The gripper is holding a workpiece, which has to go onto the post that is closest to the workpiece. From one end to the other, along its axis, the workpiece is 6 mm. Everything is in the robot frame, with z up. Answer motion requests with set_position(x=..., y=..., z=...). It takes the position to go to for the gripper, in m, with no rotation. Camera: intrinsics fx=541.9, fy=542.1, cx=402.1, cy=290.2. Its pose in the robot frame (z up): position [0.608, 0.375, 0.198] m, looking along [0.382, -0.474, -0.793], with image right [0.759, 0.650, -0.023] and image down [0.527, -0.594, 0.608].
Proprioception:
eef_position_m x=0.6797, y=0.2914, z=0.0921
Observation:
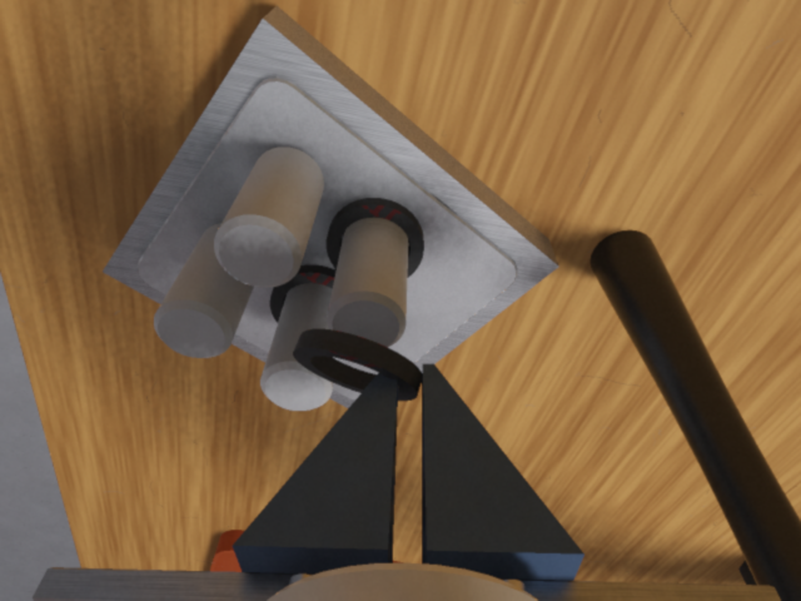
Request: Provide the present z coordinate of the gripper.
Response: 0.0921 m

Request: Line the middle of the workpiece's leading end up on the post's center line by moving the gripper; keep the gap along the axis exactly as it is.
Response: set_position(x=0.6809, y=0.2899, z=0.0921)
